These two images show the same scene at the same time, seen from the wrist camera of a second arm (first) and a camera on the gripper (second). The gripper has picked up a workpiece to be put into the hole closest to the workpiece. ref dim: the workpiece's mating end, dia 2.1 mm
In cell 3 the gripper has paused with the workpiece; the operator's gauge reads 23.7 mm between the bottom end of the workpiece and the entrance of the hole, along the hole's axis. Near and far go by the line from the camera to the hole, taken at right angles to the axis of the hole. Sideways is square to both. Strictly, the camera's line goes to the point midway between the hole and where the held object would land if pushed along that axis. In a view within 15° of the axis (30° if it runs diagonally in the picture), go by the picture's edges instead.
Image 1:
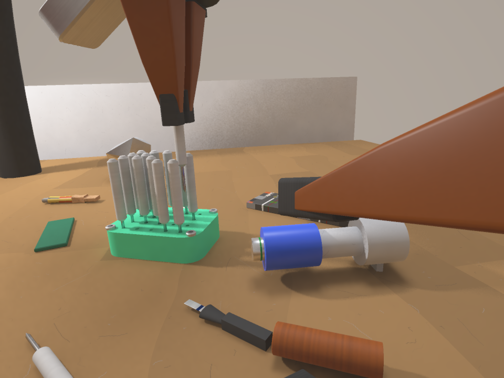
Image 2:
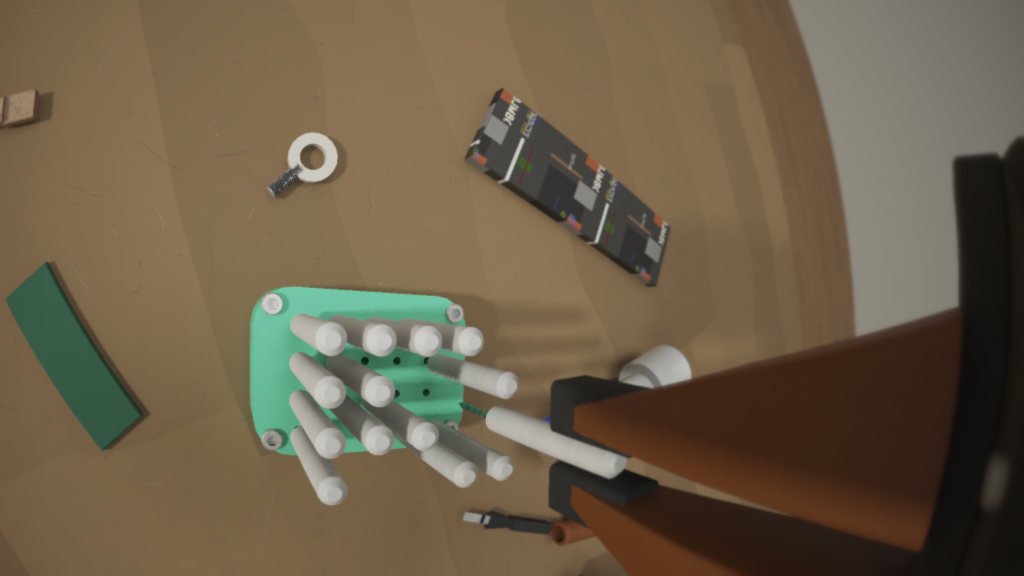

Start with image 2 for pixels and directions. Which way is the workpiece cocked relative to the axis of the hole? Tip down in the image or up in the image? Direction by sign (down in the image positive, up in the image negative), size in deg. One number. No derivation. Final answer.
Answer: 1

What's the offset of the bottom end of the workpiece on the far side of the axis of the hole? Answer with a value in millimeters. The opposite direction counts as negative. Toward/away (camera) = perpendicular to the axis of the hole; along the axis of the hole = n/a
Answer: -0.8

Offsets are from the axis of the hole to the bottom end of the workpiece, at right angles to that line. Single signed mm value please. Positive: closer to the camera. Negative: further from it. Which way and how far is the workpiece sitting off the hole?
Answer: 0.8

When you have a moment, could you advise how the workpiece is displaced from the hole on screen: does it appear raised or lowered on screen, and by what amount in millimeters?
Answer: Raised, 1.2 mm

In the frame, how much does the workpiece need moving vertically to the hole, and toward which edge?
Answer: 1.2 mm, toward the bottom edge

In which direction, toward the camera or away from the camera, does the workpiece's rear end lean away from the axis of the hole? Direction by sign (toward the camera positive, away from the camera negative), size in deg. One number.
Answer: 0
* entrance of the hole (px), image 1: (187, 225)
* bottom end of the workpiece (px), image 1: (184, 192)
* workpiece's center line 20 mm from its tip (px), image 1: (182, 164)
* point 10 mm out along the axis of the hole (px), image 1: (186, 212)
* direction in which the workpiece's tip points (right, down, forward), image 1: [0.04, 0.96, 0.27]
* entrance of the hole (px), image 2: (426, 392)
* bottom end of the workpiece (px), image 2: (458, 403)
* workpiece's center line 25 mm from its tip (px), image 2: (507, 422)
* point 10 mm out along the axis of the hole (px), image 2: (439, 398)
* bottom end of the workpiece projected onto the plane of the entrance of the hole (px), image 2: (425, 388)
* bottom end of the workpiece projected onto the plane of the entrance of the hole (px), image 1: (188, 224)

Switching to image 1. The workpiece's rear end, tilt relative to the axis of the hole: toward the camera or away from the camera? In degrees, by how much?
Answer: 1 degree away
